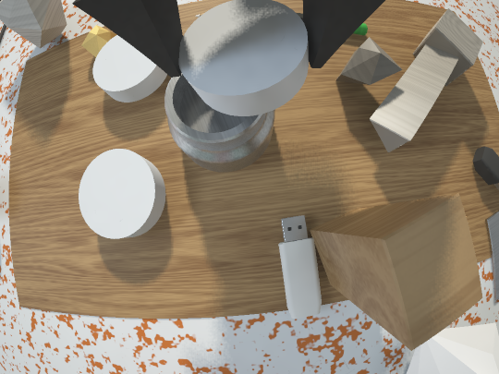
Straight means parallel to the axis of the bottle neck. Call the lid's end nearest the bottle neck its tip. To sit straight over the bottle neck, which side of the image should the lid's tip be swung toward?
Left
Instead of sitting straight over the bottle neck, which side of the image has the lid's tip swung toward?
Right
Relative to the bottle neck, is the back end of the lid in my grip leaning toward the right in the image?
No
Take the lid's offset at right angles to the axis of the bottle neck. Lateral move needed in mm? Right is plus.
-15.9 mm
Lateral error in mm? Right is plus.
15.9 mm
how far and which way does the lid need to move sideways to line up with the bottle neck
15.9 mm left
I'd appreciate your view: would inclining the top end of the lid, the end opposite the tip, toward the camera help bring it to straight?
Yes
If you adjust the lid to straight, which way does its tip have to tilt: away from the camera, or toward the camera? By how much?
Away from the camera, 4 degrees
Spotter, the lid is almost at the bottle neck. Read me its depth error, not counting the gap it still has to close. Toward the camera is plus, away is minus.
-7.1 mm
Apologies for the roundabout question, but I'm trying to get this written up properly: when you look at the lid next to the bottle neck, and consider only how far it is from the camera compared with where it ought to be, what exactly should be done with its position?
Move it closer to the camera
